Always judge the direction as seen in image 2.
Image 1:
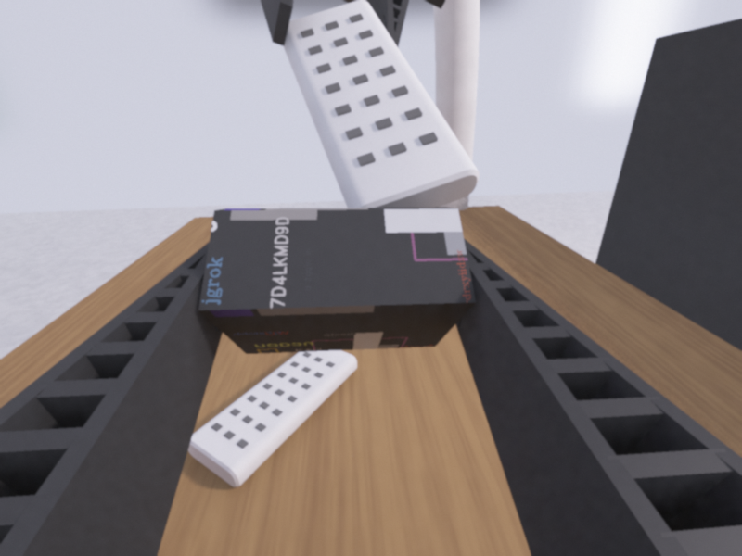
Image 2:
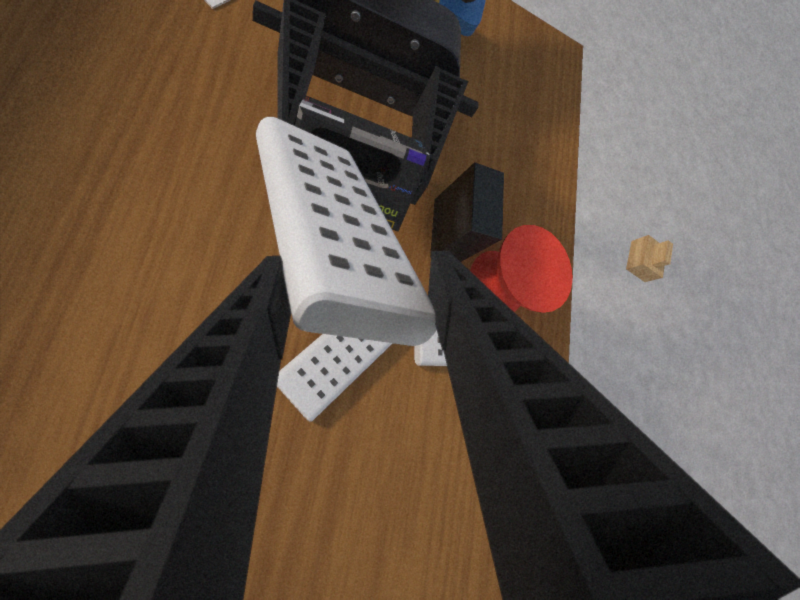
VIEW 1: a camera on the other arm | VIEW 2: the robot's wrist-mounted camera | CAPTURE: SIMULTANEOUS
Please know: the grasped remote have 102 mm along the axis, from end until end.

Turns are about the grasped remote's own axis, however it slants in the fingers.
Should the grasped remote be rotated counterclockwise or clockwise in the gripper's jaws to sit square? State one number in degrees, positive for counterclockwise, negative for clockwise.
+30
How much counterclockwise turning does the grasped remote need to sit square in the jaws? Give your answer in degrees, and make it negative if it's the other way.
+30
